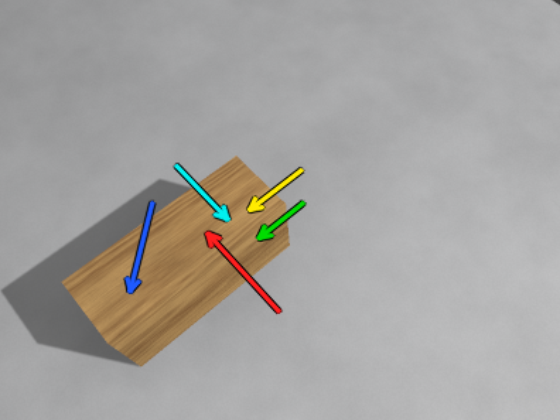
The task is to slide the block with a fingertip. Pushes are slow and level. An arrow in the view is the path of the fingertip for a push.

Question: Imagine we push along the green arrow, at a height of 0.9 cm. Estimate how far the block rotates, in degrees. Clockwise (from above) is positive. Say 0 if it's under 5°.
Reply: 0
